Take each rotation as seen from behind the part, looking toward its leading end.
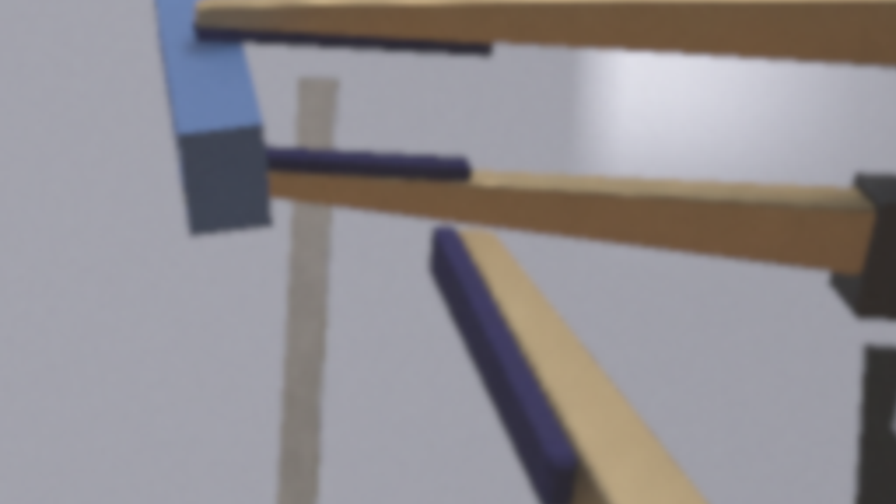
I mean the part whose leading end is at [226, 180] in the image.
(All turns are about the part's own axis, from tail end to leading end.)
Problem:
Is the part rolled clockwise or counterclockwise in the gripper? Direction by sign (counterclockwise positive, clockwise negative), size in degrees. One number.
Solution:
-11
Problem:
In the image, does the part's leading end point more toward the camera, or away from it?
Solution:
toward
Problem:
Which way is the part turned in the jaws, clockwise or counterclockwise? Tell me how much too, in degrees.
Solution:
clockwise, 11 degrees
